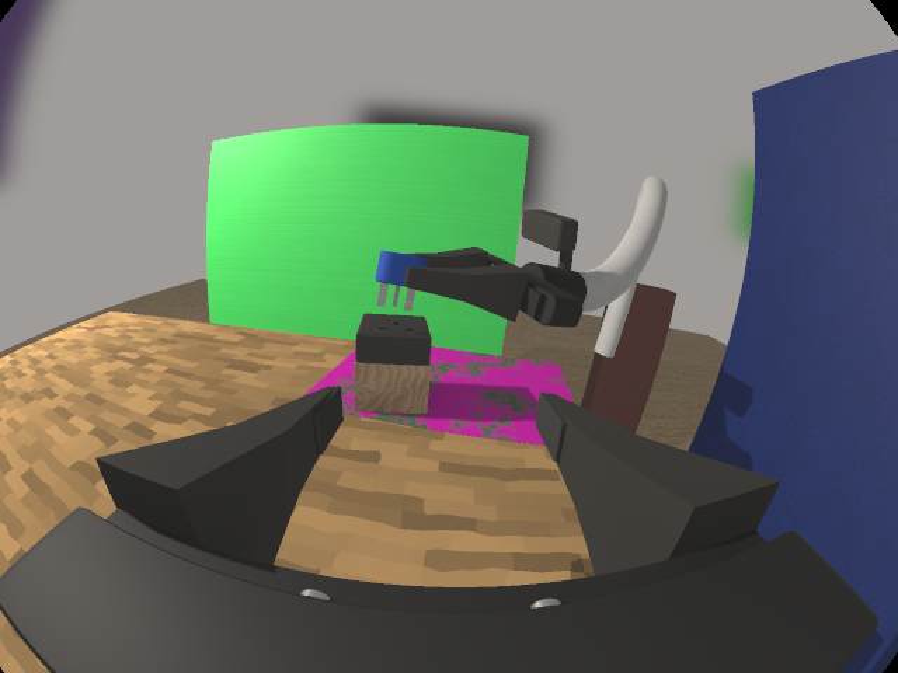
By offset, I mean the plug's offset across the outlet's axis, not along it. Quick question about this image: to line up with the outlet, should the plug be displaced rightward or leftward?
It should be displaced rightward.
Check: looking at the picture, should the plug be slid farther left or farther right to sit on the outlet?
Farther right
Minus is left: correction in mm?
2.9 mm
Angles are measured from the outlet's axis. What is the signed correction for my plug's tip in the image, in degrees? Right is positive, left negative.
7°
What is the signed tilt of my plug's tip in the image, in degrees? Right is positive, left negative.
-7°
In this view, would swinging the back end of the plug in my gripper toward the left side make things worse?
No
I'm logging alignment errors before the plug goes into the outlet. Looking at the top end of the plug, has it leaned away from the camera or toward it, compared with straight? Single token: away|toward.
away
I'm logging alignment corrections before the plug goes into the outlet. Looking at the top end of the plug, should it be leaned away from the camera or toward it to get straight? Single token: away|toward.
toward
